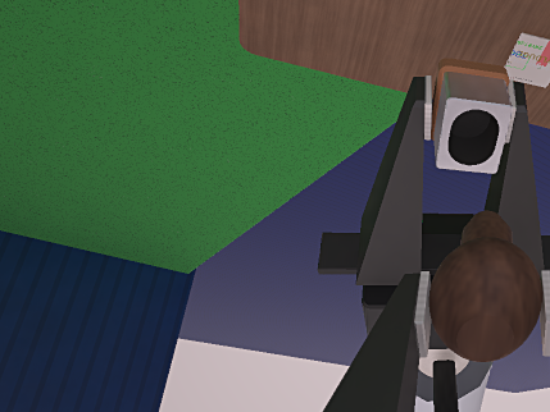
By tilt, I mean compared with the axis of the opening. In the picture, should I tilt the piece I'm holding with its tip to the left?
Yes
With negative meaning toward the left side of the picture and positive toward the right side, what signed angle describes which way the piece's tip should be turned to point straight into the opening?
-6°
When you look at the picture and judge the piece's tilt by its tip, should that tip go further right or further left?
The tip should go further left.
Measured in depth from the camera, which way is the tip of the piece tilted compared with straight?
Away from the camera
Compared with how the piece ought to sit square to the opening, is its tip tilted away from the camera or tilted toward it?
Away from the camera
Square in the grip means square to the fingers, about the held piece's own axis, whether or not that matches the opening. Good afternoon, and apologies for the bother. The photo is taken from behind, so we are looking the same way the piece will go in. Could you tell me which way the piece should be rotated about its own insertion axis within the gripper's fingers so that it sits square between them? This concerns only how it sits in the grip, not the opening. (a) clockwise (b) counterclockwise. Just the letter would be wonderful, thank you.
b
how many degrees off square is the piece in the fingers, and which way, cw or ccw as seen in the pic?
7° cw
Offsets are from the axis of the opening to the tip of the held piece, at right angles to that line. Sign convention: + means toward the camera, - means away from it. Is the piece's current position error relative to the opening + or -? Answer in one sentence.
The error is -.
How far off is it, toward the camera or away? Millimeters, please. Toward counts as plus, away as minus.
-15 mm
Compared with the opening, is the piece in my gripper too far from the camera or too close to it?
It's too far from the camera.
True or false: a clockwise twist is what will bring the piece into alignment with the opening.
True
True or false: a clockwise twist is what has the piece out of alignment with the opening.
False
